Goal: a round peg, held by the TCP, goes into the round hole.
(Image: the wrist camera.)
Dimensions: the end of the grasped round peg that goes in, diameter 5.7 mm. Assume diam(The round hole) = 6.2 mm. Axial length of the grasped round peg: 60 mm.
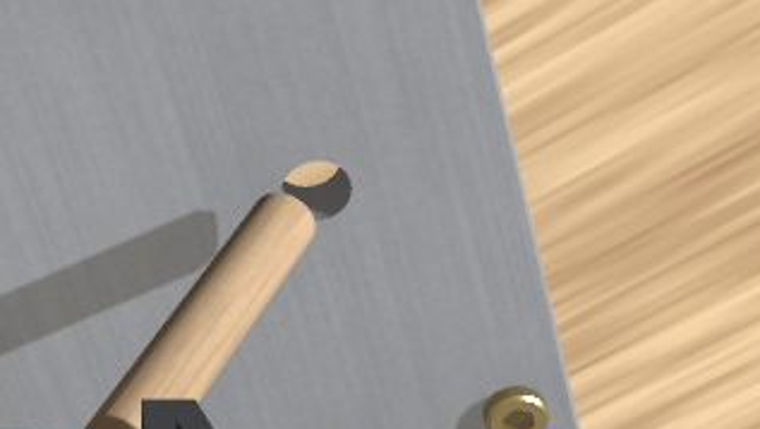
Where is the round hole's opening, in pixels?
(316, 191)
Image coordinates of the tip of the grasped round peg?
(286, 217)
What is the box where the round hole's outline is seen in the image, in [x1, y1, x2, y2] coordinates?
[280, 161, 351, 221]
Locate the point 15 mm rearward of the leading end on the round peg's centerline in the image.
(220, 308)
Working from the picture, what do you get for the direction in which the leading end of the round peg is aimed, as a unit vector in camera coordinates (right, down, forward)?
[0.47, -0.46, 0.75]
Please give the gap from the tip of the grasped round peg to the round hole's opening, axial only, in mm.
4
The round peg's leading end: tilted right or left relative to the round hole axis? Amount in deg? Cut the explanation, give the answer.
26 degrees right
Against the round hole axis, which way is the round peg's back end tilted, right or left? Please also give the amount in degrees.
26 degrees left
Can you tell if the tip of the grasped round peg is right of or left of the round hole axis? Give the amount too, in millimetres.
3 mm left
